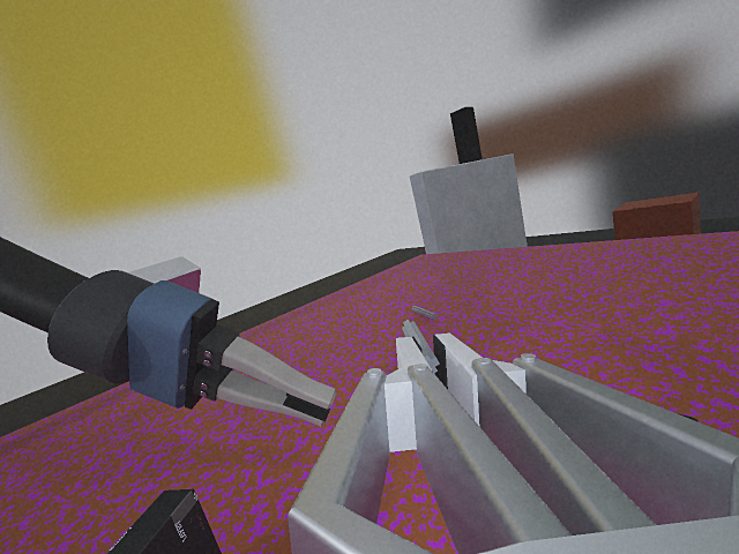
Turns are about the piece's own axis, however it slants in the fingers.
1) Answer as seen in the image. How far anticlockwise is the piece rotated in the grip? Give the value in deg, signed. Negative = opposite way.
+27

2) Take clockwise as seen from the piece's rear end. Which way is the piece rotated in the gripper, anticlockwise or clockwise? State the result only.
Anticlockwise
